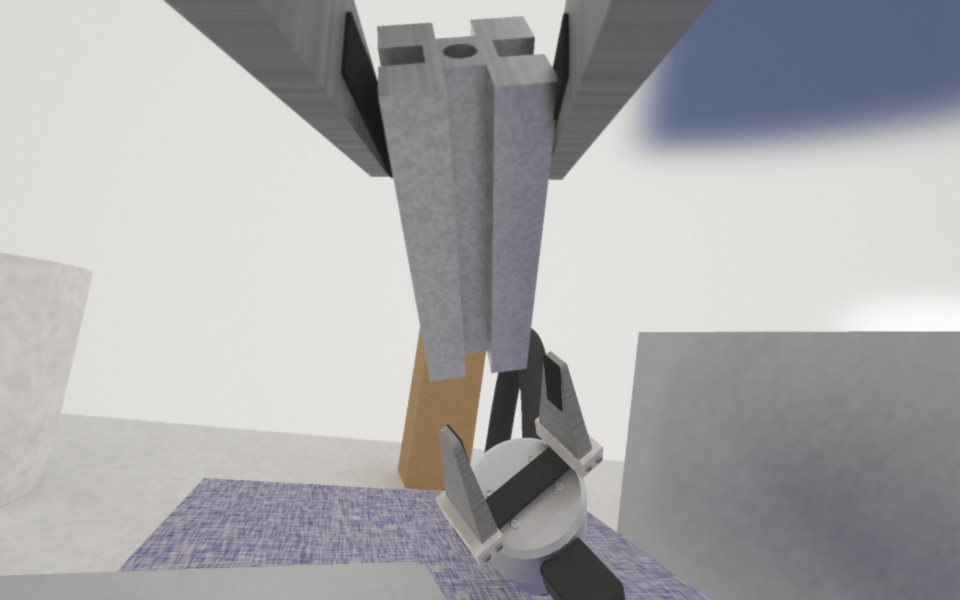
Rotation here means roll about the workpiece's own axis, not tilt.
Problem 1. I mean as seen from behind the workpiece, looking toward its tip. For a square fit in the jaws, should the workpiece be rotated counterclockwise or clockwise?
Clockwise
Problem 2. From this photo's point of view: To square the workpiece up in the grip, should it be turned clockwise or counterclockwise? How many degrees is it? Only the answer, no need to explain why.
10.4° clockwise
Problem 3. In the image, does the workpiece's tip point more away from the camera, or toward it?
Away
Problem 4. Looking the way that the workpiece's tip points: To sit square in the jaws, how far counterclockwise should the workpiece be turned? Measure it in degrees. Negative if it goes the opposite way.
-10.4
